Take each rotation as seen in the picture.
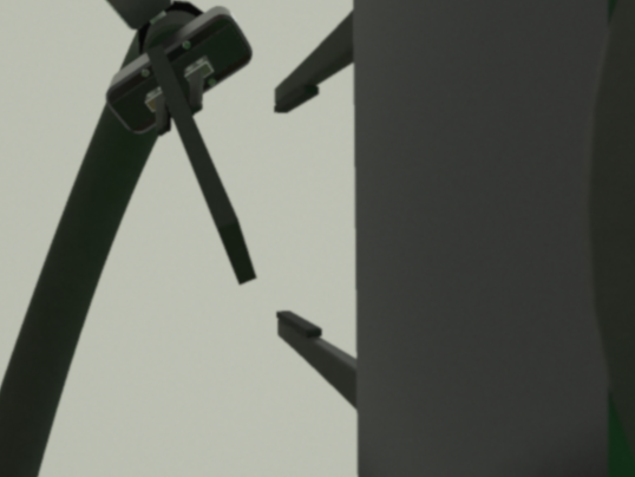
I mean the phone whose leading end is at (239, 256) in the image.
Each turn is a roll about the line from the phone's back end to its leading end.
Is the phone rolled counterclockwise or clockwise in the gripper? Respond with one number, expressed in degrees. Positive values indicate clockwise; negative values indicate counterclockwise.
18.0

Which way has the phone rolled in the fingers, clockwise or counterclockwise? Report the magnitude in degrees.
Clockwise, 18.0°
